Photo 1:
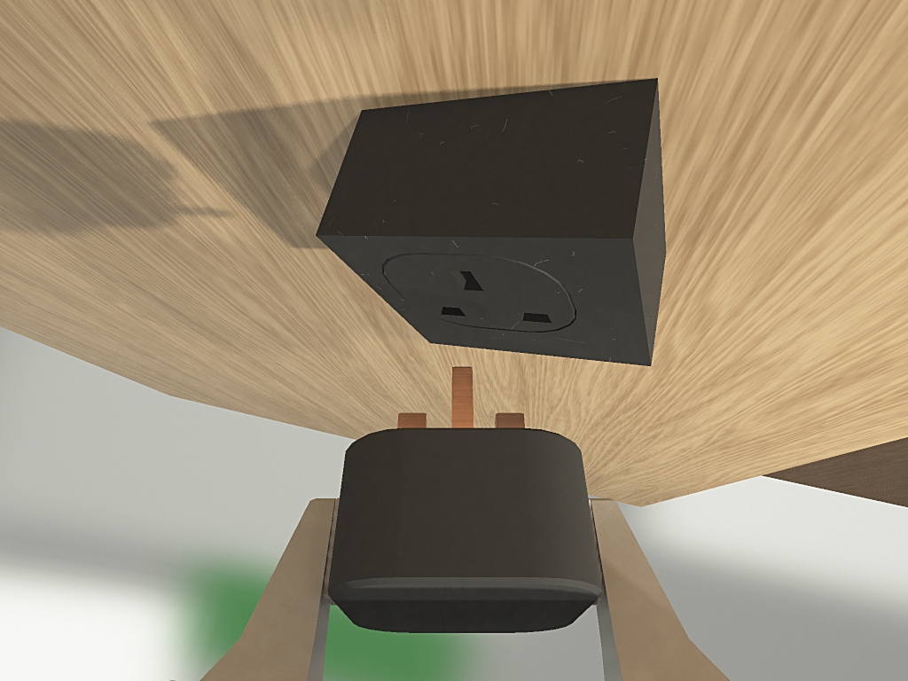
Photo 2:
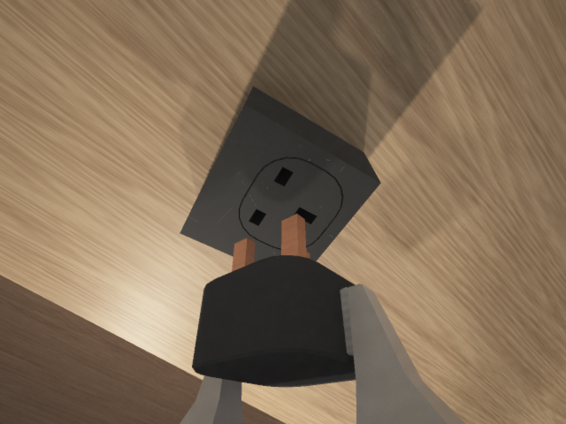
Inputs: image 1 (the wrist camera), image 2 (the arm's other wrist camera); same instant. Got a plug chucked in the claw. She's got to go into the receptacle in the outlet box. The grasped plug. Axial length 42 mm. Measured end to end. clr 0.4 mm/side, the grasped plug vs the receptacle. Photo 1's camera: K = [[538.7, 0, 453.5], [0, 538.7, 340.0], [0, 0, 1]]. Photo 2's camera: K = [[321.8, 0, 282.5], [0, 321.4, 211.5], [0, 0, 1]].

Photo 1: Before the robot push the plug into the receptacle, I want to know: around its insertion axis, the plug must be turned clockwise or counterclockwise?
Counterclockwise
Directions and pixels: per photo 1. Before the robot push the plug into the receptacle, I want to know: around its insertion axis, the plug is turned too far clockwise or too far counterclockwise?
Too far clockwise
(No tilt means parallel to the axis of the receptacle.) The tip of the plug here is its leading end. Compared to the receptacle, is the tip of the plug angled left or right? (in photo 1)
Left.
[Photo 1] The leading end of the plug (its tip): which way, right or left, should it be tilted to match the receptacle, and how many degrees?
Right, 12°
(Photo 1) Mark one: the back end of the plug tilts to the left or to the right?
right
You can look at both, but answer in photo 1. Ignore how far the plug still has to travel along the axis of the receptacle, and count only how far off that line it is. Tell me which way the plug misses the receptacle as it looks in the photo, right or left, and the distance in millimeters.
Right, 1.6 millimeters
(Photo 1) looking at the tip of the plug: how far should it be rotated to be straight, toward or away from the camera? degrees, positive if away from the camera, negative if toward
-19°
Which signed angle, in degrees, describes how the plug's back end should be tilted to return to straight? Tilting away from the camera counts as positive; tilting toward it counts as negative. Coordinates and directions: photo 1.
+19°
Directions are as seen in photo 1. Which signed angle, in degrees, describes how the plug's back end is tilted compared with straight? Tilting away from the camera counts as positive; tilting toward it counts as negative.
-19°
